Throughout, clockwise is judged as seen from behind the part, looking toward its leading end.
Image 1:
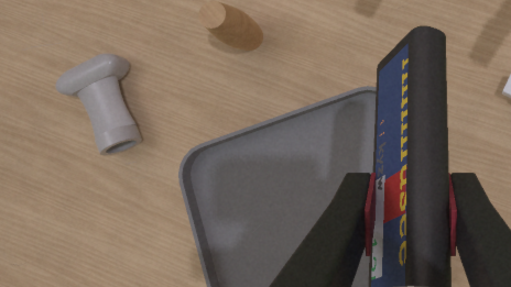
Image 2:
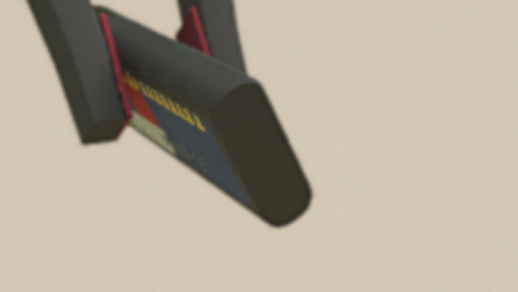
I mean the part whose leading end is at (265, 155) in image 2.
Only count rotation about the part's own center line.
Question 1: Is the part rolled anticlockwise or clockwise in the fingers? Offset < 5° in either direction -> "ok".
clockwise
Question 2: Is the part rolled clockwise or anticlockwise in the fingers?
clockwise
